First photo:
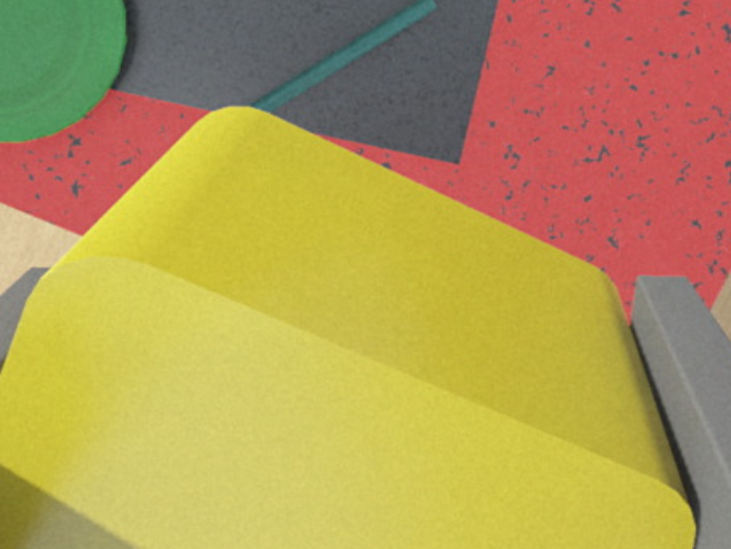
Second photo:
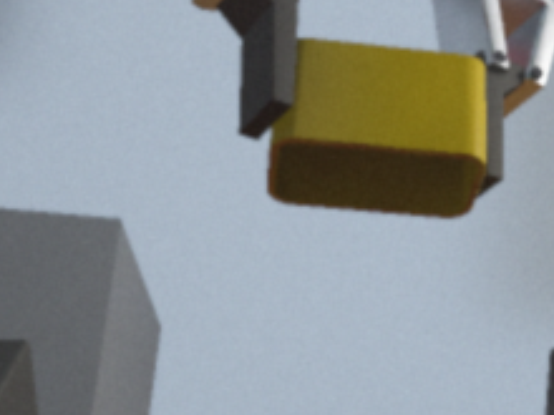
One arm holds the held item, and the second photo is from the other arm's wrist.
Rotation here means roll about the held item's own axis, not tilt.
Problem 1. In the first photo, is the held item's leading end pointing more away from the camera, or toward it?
away
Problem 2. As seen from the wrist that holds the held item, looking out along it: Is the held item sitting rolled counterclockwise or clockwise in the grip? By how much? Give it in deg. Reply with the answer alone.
clockwise, 25°
